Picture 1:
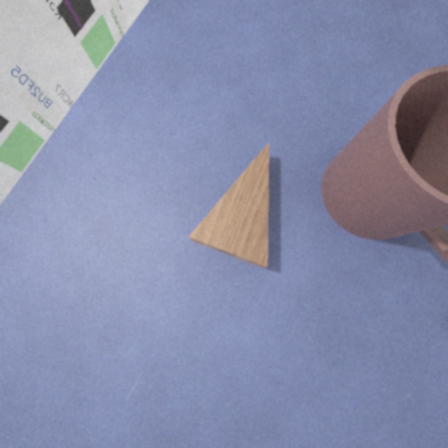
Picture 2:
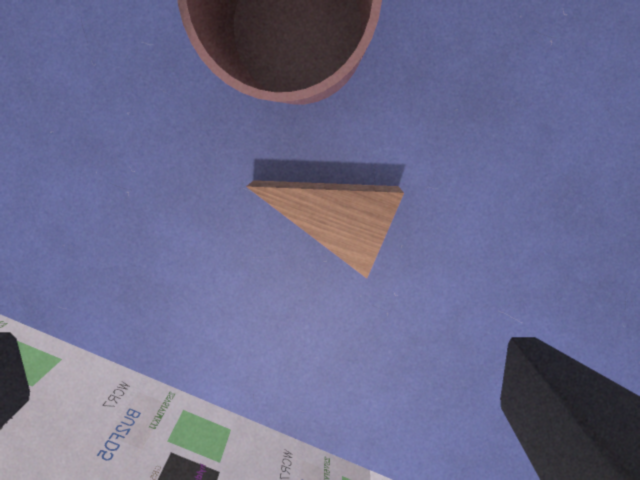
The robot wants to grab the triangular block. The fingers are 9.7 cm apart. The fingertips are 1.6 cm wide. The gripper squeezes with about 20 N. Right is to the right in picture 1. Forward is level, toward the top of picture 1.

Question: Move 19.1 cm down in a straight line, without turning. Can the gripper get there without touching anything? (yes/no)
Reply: no
